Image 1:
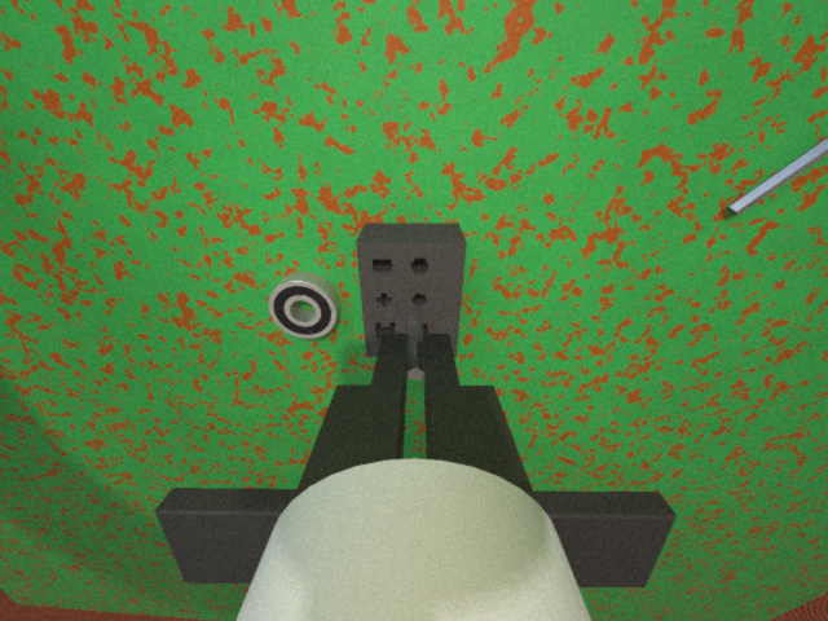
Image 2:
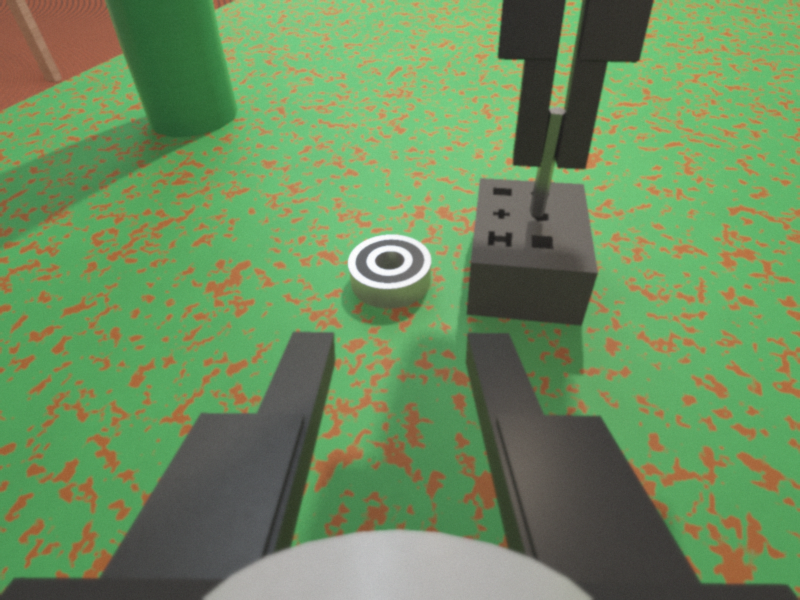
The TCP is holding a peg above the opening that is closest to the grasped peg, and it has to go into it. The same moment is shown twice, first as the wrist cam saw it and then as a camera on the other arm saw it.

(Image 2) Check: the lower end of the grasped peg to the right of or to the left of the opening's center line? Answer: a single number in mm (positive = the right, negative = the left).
-2.4
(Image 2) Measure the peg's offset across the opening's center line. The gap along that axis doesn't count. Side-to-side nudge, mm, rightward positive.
2.4 mm
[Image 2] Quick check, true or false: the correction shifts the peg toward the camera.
False
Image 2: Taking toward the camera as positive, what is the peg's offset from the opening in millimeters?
3.6 mm
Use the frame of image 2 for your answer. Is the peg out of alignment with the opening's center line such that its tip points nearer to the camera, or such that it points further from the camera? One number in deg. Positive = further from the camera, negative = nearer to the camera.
+0.1
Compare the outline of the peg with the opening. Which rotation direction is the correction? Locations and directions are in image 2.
Counterclockwise
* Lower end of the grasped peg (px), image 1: [414, 309]
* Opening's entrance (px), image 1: [419, 300]
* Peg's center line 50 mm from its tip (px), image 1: [415, 371]
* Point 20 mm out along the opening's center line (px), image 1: [419, 319]
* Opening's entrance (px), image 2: [541, 216]
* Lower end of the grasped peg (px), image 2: [536, 212]
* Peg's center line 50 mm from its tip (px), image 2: [556, 115]
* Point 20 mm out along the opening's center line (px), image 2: [547, 181]
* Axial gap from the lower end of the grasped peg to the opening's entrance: 4.3 mm
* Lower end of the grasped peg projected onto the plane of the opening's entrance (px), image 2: [535, 220]
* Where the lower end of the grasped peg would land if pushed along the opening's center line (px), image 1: [414, 305]
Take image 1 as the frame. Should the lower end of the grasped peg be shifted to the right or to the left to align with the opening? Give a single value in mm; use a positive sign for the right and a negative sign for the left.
+2.8
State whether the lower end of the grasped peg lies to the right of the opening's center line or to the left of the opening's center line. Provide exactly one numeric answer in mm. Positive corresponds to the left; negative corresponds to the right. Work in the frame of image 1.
+2.8
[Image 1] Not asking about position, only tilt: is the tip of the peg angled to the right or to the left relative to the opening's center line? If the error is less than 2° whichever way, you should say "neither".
neither
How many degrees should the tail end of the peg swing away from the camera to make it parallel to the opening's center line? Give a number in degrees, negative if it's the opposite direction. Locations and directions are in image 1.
-0.3
